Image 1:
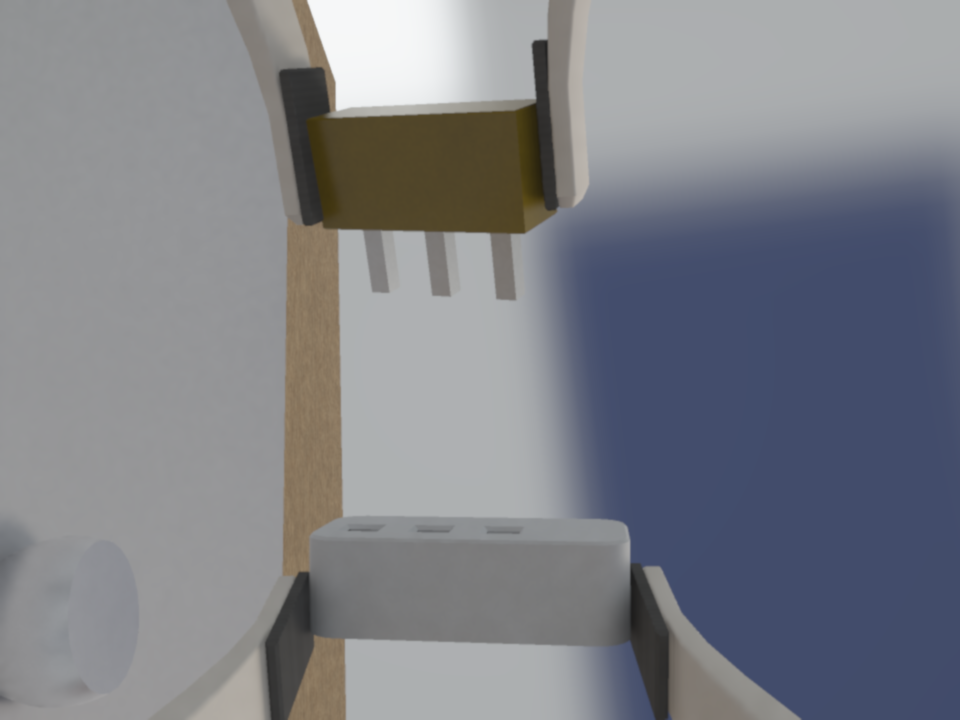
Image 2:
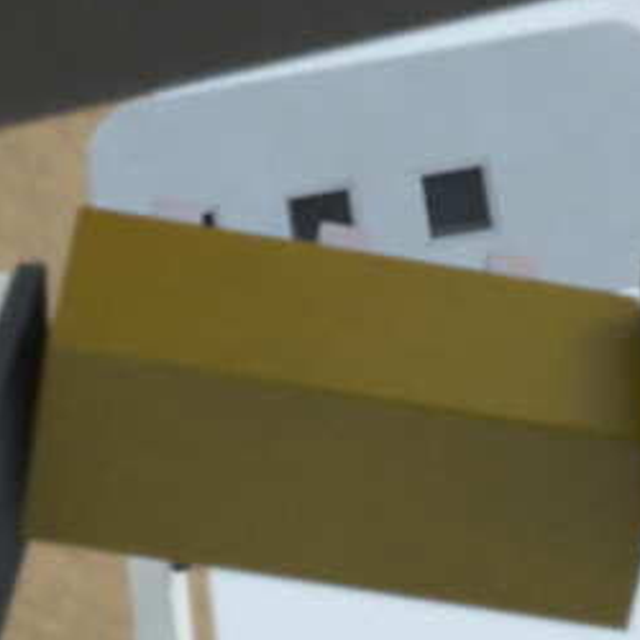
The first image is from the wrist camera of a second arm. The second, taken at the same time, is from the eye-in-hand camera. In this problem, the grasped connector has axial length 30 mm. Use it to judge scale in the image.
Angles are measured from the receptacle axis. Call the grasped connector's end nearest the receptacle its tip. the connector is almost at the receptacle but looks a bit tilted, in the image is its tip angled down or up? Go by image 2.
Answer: its tip is angled up.
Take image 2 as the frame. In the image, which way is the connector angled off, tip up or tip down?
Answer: Tip up
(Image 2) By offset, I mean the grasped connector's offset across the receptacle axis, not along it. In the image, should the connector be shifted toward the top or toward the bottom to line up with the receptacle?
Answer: Toward the bottom
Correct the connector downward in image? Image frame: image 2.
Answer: Yes
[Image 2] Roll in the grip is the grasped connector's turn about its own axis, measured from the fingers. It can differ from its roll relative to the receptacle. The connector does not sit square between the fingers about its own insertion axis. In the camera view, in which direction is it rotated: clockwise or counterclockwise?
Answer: Clockwise
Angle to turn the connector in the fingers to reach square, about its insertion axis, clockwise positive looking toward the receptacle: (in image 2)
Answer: -12°
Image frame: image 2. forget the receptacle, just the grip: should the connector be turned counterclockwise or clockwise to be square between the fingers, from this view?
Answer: counterclockwise
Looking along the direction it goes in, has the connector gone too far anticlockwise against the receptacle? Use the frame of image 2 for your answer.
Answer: No
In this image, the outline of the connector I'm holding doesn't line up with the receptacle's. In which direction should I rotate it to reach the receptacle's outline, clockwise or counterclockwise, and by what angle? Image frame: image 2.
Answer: Counterclockwise, 20°.
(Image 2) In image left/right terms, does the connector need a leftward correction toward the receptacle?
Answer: Yes
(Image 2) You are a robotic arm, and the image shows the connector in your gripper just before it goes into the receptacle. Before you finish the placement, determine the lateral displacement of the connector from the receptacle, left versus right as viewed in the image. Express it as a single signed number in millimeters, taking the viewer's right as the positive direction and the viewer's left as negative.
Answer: +2.4 mm
